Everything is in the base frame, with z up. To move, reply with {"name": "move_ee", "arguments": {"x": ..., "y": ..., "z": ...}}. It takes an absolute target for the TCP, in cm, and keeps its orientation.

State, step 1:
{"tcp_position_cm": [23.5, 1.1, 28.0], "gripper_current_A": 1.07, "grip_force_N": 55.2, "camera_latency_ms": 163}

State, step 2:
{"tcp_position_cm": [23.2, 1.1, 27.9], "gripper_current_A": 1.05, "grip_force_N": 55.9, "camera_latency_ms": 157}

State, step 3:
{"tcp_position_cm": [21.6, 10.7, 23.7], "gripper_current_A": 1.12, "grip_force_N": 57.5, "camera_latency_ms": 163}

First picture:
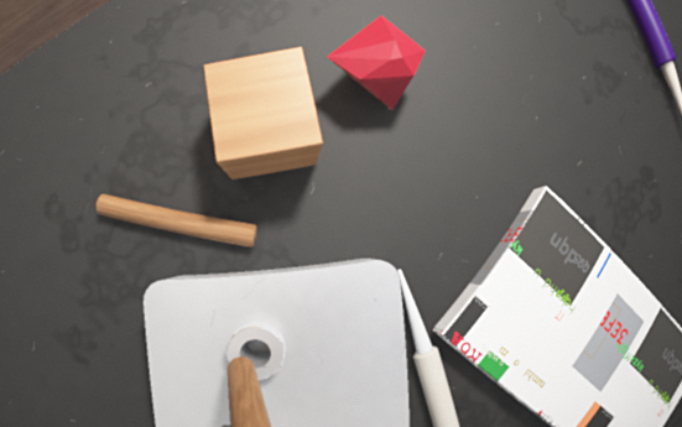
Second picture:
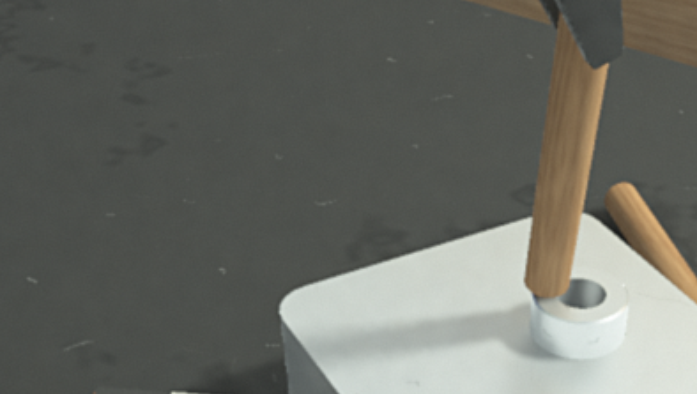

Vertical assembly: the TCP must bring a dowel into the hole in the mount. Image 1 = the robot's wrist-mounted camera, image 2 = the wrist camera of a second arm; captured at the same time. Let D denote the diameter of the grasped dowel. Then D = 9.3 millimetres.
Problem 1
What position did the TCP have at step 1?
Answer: [23.5, 1.1, 28.0]
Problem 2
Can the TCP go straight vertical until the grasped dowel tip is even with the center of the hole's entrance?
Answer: {"name": "move_ee", "arguments": {"x": 21.6, "y": 10.7, "z": 23.6}}
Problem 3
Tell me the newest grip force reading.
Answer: 57.5 N
